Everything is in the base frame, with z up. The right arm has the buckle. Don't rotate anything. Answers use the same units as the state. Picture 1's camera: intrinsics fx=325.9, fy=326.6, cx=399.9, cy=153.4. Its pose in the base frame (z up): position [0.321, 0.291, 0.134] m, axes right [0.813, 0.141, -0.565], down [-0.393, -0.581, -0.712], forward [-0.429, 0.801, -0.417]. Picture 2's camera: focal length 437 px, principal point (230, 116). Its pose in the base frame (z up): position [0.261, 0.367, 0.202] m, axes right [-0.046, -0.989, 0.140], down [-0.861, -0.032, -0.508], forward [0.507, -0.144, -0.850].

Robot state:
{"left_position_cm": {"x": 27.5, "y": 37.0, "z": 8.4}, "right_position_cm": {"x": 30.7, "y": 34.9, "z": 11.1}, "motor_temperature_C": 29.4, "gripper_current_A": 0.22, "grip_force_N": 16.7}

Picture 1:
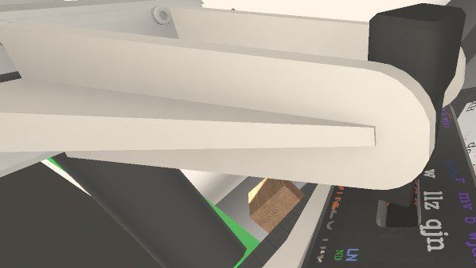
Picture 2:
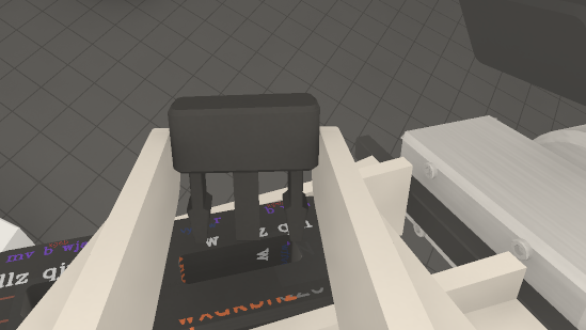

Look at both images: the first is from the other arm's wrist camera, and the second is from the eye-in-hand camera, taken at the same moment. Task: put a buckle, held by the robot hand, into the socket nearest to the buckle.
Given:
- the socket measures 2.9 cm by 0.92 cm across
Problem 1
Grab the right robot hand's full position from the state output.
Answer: {"x": 30.7, "y": 34.9, "z": 11.1}
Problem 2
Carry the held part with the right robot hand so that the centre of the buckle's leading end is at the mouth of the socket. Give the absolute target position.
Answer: {"x": 30.2, "y": 35.1, "z": 10.7}
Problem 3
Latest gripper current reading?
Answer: 0.22 A
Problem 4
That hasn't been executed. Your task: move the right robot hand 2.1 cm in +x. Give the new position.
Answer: {"x": 32.8, "y": 34.9, "z": 11.1}
